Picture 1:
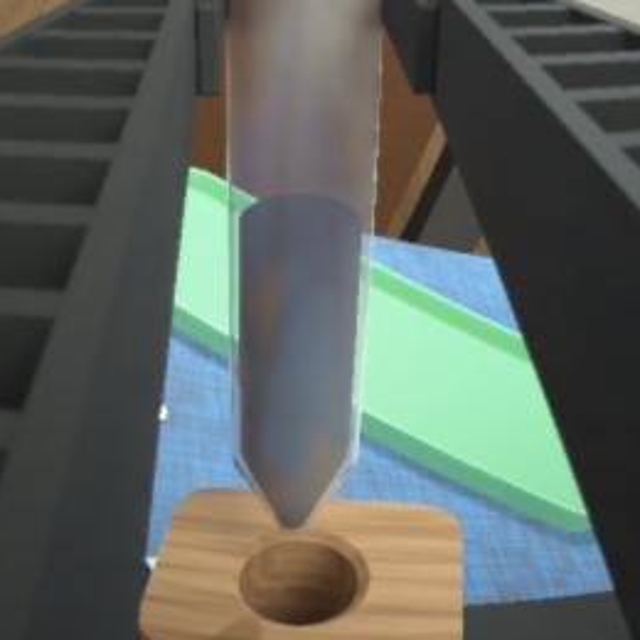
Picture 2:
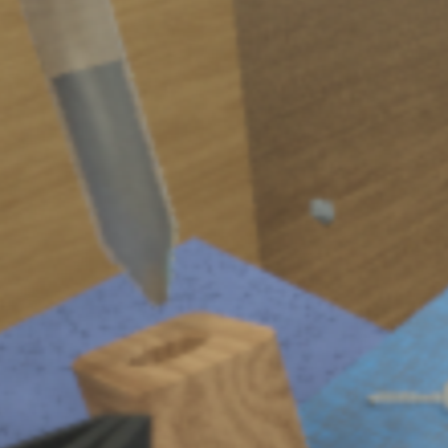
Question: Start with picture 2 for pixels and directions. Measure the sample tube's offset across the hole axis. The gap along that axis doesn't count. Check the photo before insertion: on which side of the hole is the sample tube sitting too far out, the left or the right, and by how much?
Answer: The right, 2.0 mm
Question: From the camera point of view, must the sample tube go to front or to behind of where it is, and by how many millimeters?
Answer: To front, 2.8 mm
